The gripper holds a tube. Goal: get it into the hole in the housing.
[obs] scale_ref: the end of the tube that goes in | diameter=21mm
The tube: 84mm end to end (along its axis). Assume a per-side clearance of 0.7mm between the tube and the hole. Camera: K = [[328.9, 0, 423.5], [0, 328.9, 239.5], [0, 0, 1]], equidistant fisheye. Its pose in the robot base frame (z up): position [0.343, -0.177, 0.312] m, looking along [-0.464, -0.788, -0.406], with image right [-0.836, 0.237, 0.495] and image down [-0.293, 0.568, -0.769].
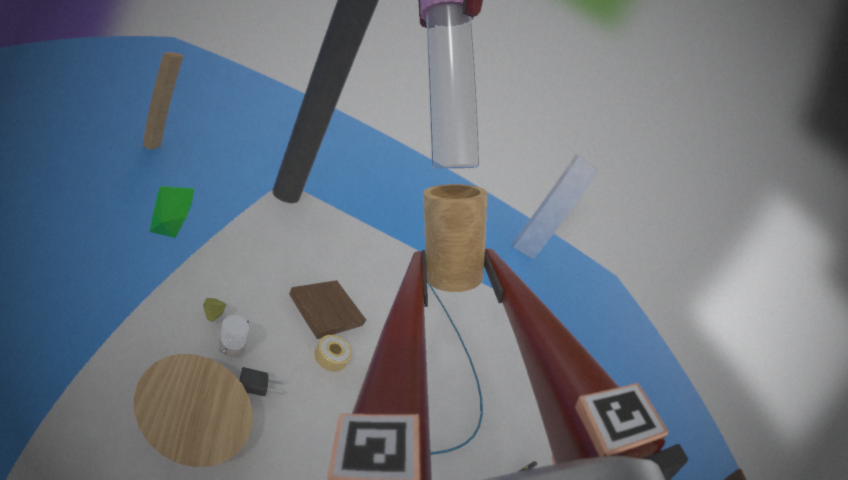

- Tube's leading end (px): (455,167)
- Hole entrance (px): (455,191)
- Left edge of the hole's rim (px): (430,191)
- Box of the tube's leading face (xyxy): [434, 166, 477, 168]
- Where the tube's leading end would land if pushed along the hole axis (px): (455,191)

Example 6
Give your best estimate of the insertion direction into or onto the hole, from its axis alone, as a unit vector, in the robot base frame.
[-0.48, 0.21, -0.85]

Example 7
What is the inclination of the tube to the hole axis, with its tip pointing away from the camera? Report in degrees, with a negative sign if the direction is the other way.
-14

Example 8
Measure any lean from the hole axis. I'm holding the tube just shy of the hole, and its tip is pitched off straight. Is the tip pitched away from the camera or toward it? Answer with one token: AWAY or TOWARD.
TOWARD

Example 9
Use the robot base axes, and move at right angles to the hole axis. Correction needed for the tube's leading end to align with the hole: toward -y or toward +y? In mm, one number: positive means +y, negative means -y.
0

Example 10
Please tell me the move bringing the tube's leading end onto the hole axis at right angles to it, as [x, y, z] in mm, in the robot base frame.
[0.3, 0.4, -0.1]

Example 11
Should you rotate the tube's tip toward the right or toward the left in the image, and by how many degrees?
Toward the left, 2°

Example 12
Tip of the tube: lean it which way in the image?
Left
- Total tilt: 14°
